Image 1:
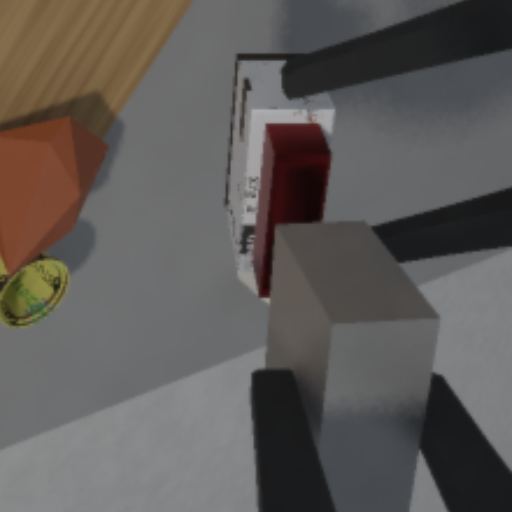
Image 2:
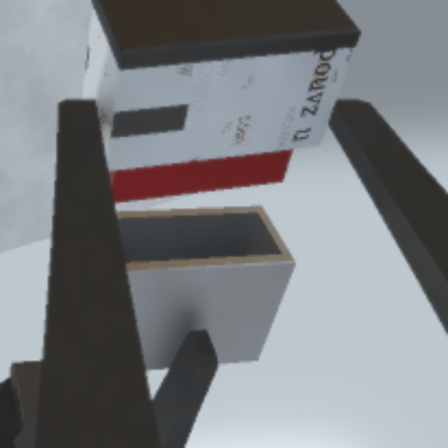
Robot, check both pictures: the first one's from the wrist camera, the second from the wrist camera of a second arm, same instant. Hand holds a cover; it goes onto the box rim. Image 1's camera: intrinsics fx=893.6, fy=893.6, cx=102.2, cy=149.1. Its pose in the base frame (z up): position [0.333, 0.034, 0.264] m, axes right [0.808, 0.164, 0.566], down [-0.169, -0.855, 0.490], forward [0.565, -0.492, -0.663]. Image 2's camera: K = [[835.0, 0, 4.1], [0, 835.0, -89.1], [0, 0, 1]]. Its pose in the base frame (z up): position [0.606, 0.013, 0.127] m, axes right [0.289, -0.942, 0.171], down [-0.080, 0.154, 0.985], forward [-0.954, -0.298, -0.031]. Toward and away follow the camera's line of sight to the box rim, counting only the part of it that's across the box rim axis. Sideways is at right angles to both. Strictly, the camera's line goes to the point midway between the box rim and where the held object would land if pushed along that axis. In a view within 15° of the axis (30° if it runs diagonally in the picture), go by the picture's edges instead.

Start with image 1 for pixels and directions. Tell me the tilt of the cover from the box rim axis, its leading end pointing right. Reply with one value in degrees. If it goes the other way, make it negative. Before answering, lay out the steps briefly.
Leading end at [310, 318]
30 mm back along its center line: [371, 432]
If it were straight, that would be at [346, 451]
The difference has a component of 29.2 px right
At about 6.88 px/mm, that's 29.2 / 6.88 = 4.2 mm
Its rear end leans asin(4.2 / 30) = 8° that way, so its leading end points left
Answer: -8
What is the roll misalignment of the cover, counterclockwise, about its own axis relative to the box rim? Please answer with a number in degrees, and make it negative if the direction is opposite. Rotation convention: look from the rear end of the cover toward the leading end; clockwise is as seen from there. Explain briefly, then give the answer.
Across its leading end, its midline runs from [267, 321] to [352, 316]
Matched to the box rim, that would run from [267, 321] to [352, 316]
So it's rolled about 0°
Answer: 0
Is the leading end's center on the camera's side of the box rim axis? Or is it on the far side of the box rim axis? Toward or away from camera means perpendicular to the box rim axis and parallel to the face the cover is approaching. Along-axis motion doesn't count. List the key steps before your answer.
Image 1: leading end at [310, 318], box rim at [293, 229]
Image 2: leading end at [193, 236], box rim at [187, 170]
Let g be the gap along the axis, d the offset away from image 1's camera, and s the offset to the right in image 1
s ≈ -1.4 mm
In image 1 it looks 16.0 mm out along the axis: 0.59 g + 0.81 d + 0.01 s = 16.0
In image 2 it looks 12.3 mm out along the axis: 0.67 g - 0.15 d + 0.73 s = 12.3
Solving: g = 20.9 mm, d = 4.5 mm
Answer: far side
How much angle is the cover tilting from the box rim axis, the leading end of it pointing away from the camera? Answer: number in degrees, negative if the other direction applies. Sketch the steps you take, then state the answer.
If it were straight, the cover would be seen about 42° from end-on
It's seen about 38° from end-on
Its rear end leans 42 - 38 = 4° towards the camera, so its leading end points away from the camera
Answer: 4
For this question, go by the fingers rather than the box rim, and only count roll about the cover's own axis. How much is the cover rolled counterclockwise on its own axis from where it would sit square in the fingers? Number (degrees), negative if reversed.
0
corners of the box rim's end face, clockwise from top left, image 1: [274, 153], [332, 154], [311, 298], [259, 297]
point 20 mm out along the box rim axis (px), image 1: [312, 294]
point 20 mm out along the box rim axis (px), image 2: [172, 236]
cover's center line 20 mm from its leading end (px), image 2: [172, 304]
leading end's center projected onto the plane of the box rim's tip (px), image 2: [210, 167]
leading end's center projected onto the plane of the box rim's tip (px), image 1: [291, 249]
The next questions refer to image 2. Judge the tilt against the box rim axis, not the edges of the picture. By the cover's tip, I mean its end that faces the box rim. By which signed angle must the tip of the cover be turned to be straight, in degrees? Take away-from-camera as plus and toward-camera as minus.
-9°
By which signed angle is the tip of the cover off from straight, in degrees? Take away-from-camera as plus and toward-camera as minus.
+9°
